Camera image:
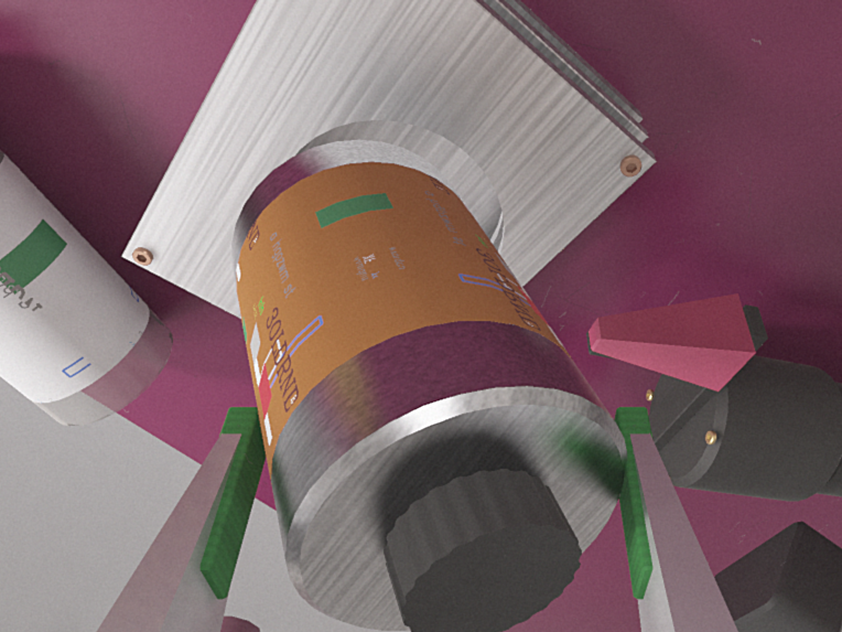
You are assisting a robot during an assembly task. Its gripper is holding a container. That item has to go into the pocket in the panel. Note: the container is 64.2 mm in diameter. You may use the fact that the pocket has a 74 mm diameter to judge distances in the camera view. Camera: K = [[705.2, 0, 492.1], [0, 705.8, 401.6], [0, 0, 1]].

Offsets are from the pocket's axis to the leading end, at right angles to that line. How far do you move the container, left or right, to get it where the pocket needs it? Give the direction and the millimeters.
9 mm right
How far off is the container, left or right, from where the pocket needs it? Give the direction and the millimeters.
9 mm left
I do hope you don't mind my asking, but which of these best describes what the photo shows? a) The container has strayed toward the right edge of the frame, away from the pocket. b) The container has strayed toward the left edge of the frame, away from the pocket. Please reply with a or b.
b
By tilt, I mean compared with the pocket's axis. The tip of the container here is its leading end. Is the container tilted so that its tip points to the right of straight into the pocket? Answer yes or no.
no
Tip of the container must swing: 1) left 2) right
2
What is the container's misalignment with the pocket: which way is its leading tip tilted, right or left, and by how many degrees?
Left, 18 degrees
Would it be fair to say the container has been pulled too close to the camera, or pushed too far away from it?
pulled
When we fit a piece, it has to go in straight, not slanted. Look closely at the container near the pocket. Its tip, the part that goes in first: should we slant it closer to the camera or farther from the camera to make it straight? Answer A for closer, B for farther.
A
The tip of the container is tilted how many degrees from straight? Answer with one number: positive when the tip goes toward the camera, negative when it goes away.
-9°
